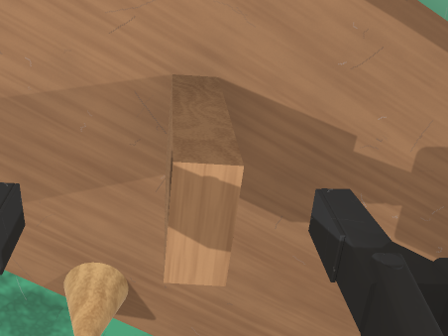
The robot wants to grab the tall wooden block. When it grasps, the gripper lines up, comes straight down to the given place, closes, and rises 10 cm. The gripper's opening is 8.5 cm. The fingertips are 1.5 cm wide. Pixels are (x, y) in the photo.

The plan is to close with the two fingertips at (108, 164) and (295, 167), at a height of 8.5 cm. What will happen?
It's held firmly, and lifts cleanly.
